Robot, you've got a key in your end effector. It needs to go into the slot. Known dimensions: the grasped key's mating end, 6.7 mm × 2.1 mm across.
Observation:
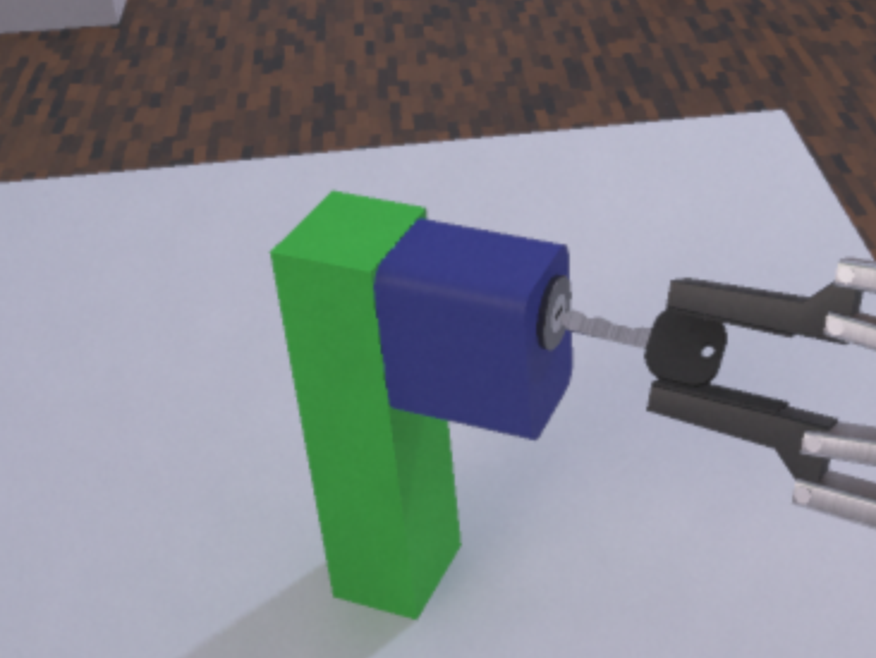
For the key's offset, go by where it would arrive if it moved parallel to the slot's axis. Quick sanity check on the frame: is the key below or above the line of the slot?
Below
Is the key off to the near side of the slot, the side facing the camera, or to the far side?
near
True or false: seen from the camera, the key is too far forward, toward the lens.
True
